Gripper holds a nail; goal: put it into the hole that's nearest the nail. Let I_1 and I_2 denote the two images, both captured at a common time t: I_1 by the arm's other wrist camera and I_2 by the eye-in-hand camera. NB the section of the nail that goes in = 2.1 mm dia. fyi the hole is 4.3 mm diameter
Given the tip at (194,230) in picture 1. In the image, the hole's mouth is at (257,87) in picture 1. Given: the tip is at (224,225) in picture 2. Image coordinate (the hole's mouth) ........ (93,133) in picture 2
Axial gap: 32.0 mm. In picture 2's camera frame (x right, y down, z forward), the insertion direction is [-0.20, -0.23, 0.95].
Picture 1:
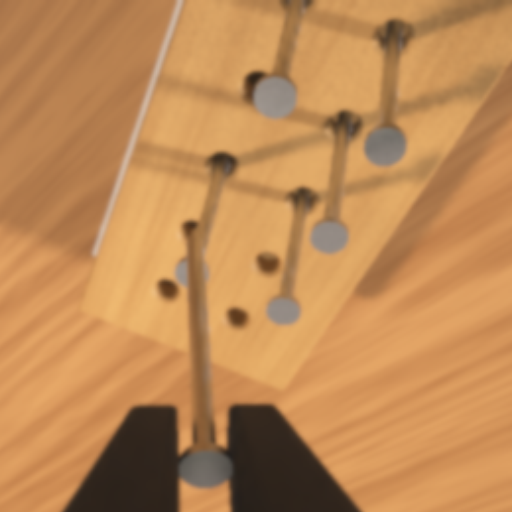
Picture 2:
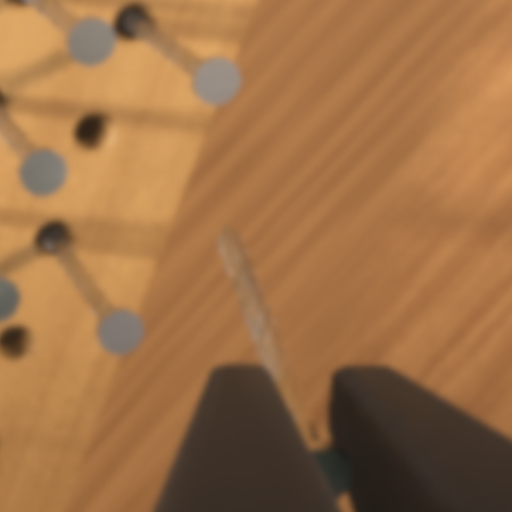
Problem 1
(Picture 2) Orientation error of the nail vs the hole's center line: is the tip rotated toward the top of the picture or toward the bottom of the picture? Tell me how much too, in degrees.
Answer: Up, 6°
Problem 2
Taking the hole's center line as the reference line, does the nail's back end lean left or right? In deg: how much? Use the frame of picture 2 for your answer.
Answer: Left, 11°
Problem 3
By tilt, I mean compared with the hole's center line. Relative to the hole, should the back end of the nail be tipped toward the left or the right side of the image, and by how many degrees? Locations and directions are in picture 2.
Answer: Toward the right side, 11 degrees
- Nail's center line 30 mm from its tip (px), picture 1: (202,403)
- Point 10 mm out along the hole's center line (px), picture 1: (247,126)
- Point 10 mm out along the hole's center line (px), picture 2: (120,160)
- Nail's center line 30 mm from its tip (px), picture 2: (292,408)
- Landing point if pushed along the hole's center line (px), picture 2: (119,127)
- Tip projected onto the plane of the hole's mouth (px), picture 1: (234,89)
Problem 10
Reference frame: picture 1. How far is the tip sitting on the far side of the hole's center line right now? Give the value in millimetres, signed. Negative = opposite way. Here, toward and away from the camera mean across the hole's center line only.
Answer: +1
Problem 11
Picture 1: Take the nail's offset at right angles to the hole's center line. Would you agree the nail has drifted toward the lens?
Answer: No
